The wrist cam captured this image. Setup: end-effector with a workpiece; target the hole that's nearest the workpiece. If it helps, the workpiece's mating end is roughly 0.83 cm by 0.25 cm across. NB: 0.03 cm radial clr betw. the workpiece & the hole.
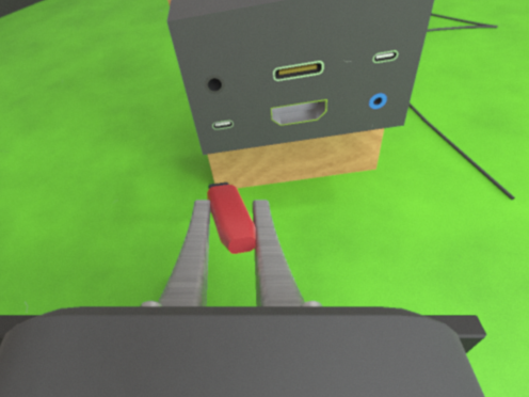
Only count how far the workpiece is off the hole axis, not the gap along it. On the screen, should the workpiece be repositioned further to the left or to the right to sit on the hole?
It should be repositioned further to the right.
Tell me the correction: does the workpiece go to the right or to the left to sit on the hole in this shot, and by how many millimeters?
To the right, 2.6 millimeters
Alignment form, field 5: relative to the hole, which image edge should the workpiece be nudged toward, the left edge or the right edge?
Right edge
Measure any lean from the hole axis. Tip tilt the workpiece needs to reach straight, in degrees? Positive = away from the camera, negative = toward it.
-14°
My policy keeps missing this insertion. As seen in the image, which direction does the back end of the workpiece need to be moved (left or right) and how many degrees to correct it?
Left, 11 degrees
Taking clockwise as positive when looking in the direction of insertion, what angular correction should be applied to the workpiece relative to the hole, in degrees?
-9°
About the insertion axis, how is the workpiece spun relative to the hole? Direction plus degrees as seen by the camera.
CW 9°
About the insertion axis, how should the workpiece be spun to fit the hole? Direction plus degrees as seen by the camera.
CCW 9°
